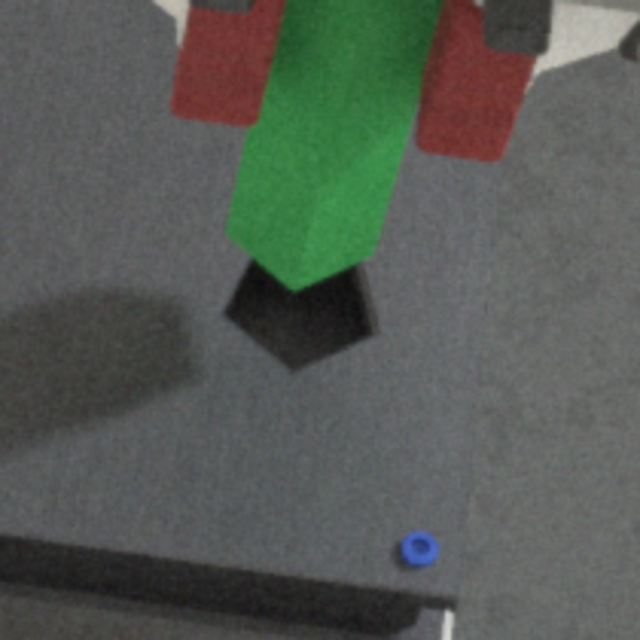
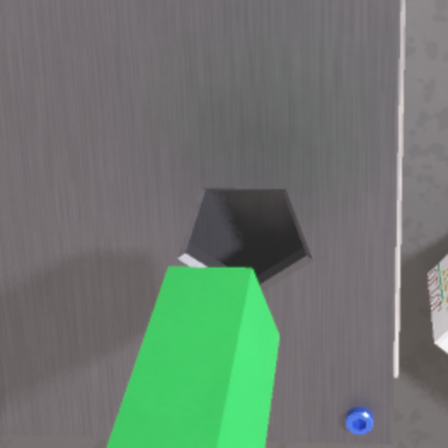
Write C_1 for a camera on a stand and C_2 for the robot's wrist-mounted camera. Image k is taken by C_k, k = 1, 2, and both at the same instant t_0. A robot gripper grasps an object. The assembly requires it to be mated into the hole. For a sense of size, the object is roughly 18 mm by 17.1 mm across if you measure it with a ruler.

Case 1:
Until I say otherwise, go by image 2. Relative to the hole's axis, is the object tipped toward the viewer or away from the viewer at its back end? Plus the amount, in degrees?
0 degrees
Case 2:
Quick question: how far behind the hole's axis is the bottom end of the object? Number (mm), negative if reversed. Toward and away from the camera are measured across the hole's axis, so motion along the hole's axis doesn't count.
+0.6
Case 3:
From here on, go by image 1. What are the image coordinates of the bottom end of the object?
(301, 223)
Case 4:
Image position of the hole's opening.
(300, 297)
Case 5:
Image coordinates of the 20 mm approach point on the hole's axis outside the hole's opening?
(322, 212)
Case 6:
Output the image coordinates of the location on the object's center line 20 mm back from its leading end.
(324, 132)
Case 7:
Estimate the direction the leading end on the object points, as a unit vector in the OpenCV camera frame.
[-0.04, 0.39, 0.92]
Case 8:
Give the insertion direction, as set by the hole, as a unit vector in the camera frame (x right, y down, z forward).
[-0.04, 0.39, 0.92]
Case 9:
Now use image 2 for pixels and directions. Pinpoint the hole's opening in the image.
(244, 240)
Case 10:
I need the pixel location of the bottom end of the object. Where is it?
(212, 316)
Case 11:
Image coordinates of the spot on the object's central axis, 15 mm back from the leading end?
(191, 402)
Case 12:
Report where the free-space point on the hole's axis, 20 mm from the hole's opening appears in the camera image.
(224, 331)
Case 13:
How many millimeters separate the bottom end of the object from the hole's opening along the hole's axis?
17.0 mm
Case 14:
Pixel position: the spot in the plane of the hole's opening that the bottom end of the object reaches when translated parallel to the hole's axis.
(230, 240)
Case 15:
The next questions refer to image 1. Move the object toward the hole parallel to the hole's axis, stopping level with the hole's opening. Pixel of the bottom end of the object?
(283, 296)
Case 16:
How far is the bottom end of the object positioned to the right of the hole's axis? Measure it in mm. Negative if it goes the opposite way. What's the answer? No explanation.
-2.1
